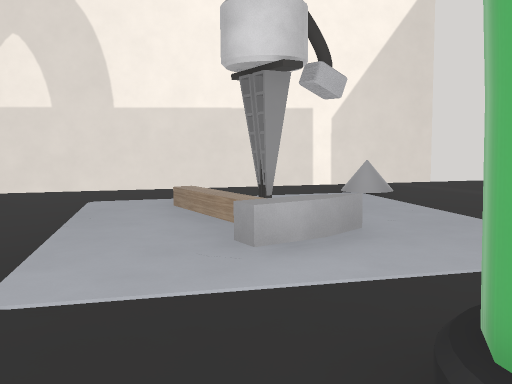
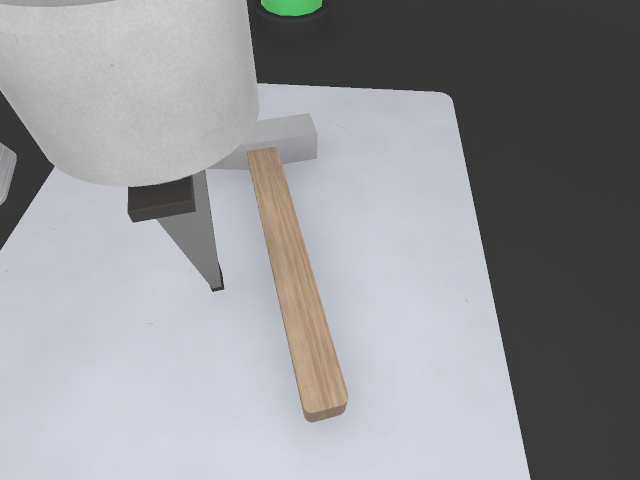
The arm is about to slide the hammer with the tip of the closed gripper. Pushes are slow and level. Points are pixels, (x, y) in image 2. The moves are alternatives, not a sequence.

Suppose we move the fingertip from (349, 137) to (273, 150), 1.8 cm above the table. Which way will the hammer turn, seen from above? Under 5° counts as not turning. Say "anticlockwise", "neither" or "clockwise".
neither

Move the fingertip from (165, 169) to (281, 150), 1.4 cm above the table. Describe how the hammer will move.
It slides along with almost no turn.

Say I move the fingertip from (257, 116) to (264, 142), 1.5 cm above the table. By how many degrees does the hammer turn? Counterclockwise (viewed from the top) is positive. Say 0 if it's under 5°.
0

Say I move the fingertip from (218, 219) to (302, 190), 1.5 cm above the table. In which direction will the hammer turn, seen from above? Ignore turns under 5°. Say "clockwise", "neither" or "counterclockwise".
counterclockwise

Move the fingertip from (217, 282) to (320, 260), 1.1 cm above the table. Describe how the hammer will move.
It slides, and turns counterclockwise by about 20° (seen from above).

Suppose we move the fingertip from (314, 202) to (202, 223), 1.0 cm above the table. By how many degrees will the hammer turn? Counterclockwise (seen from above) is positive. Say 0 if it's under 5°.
-48
